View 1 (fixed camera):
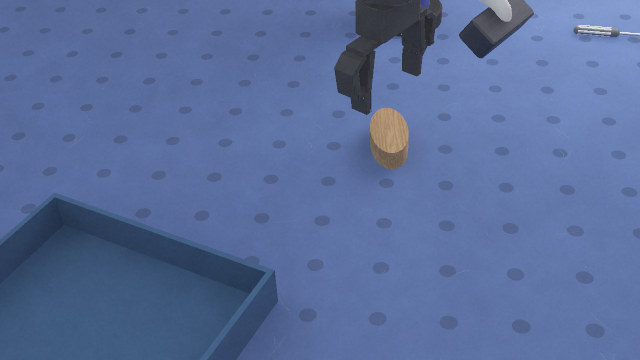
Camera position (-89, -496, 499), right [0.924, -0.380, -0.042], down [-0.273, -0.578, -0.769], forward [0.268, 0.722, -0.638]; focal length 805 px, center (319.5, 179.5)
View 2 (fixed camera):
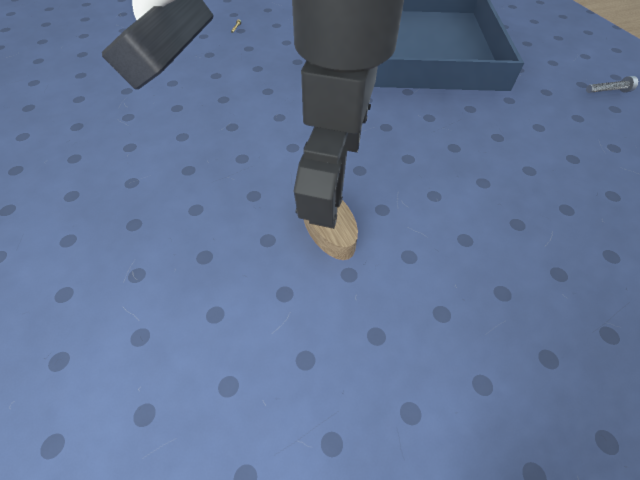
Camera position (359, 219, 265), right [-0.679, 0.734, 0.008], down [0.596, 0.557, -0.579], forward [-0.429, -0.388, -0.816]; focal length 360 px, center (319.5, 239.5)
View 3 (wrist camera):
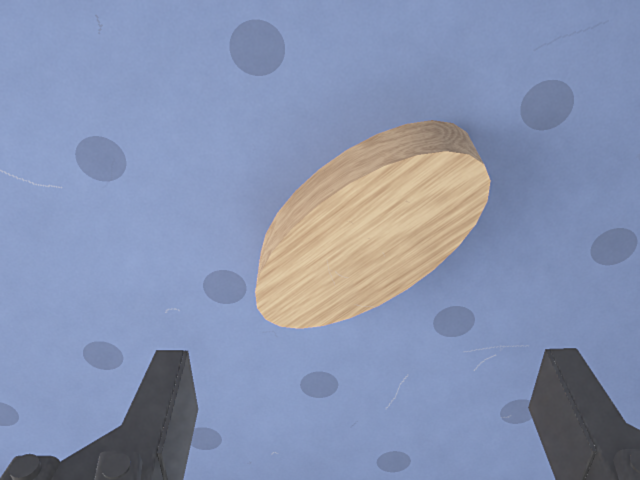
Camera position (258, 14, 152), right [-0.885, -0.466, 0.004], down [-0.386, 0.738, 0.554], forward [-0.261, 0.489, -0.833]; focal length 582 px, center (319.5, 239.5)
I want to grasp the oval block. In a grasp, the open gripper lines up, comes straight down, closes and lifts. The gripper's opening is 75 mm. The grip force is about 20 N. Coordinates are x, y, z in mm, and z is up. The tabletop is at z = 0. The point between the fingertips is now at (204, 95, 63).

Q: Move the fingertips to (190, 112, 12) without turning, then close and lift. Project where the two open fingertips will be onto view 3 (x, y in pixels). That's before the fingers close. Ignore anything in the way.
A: (246, 305) and (486, 304)

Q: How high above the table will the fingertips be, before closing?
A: 12 mm

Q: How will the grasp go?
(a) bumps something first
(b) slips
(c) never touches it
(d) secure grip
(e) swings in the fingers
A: b

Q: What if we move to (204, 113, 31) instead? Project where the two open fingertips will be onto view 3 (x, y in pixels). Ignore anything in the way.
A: (190, 333) and (458, 332)

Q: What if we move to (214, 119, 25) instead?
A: (154, 322) and (413, 321)

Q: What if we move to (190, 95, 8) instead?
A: (270, 257) and (516, 257)

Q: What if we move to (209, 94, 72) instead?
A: (168, 403) and (534, 402)

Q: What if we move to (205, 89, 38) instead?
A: (217, 289) and (516, 288)
